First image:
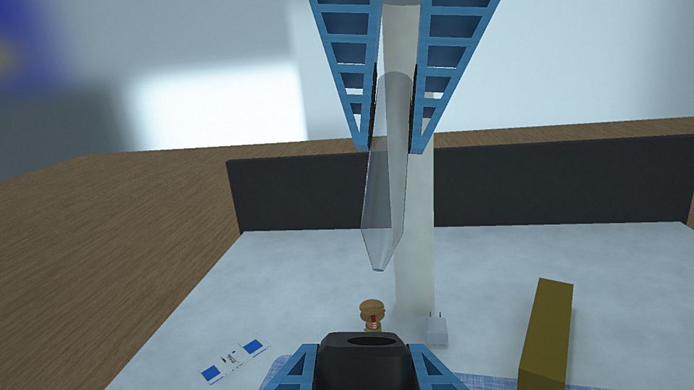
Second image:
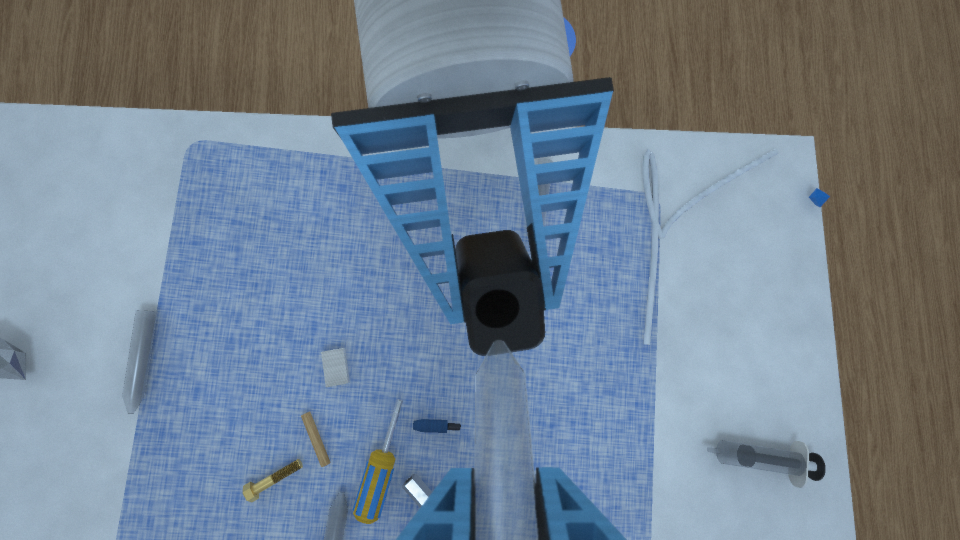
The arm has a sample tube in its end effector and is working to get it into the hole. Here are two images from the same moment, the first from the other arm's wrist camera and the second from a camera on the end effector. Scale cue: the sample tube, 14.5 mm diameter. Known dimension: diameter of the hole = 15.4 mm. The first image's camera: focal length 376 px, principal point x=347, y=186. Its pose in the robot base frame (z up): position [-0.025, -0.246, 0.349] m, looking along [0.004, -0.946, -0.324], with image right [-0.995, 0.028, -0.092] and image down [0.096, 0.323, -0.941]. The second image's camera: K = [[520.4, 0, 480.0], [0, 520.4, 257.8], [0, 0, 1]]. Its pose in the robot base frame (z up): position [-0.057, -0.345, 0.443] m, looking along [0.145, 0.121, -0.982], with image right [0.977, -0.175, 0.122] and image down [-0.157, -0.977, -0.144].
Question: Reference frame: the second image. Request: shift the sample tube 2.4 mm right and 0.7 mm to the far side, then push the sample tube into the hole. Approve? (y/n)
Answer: No. Tilt the sample tube's tail end 9° right and 12° to the near side, pivoting on its tip. Then make that move, and guide it straight in.
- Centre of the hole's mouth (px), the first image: x=371, y=340
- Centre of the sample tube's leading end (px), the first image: x=378, y=270
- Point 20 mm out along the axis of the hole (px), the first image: x=370, y=275
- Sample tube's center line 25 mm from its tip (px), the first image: x=384, y=200
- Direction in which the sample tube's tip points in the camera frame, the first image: [-0.12, 0.89, -0.43]
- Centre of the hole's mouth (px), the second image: x=497, y=309
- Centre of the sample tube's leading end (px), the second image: x=498, y=344
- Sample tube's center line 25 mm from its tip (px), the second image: x=501, y=413
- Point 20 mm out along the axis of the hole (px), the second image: x=506, y=341
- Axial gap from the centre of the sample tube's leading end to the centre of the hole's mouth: 21.6 mm
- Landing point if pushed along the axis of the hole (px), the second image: x=490, y=309
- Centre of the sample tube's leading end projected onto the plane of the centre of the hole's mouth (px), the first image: x=379, y=341
